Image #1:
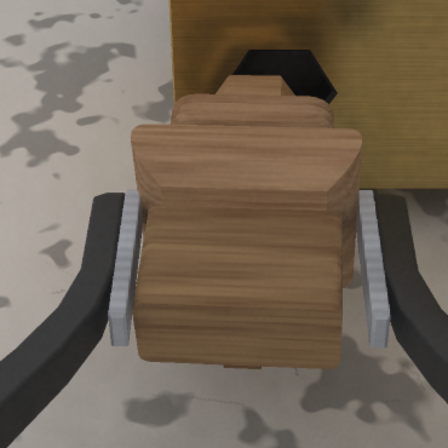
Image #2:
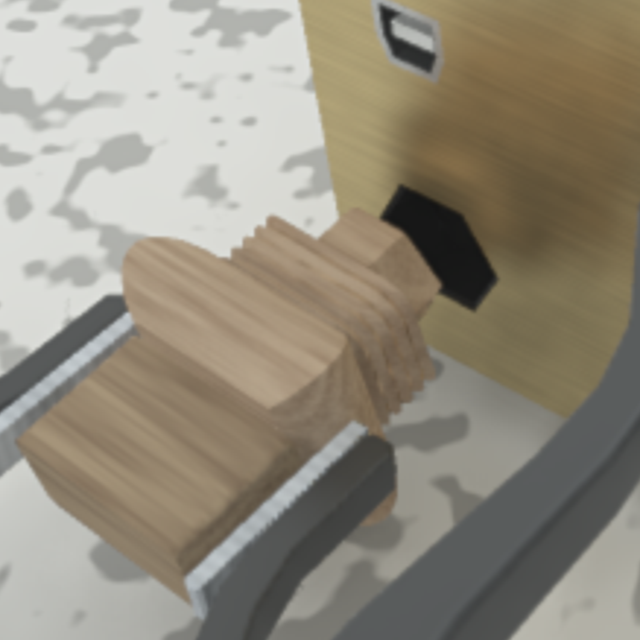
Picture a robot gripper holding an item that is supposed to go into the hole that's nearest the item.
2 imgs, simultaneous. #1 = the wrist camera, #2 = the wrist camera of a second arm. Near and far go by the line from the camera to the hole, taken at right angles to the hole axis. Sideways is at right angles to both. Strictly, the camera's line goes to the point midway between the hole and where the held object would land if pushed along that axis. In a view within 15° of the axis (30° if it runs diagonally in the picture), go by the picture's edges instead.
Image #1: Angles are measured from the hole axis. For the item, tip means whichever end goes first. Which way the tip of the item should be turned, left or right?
It should be turned to the left.
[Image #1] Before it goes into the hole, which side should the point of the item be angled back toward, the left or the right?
It should be angled back toward the left.
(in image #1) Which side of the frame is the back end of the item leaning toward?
Left
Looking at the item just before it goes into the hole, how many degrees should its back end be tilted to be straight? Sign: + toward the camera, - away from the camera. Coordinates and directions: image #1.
+7°
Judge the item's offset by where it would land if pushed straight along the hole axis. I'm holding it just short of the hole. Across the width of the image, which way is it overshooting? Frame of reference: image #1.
To the left.
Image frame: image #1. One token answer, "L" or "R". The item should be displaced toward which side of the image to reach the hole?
R
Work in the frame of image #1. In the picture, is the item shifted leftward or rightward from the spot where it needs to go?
It's shifted leftward.
